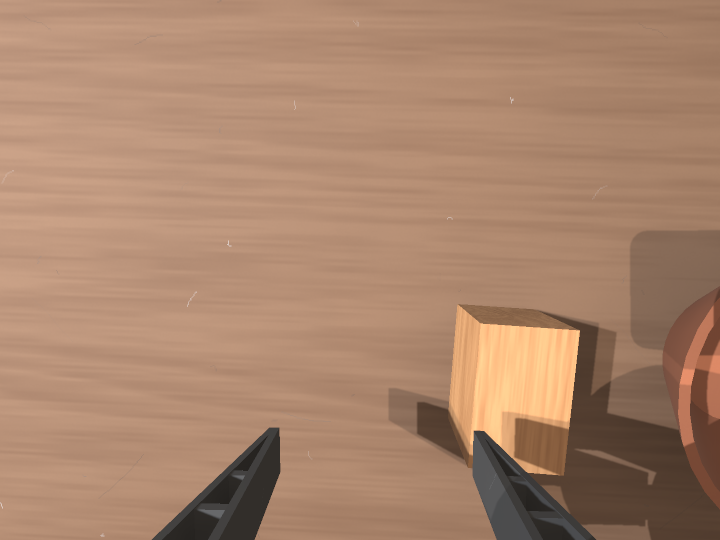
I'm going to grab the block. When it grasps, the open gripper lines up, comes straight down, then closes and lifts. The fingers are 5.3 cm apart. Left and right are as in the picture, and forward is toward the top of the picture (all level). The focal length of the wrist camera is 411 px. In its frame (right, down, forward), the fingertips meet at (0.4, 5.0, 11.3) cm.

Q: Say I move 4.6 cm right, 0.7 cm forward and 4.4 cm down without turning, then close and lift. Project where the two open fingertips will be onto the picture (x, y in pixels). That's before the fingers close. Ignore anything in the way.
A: (427, 375) and (570, 376)

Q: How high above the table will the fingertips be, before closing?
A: 1.5 cm

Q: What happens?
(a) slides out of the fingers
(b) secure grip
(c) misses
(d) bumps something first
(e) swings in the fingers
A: b

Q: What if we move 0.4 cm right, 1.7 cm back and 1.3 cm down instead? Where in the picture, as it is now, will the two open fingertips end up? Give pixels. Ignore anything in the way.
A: (303, 480) and (475, 484)

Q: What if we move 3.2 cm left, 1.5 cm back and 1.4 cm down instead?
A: (191, 469) and (358, 473)

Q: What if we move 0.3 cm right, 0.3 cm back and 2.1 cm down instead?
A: (303, 425) and (466, 427)

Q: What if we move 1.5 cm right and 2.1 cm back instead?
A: (335, 523) and (527, 528)

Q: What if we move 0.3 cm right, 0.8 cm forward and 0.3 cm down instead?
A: (292, 416) and (481, 419)

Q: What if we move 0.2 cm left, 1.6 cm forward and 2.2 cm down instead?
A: (288, 368) and (451, 370)
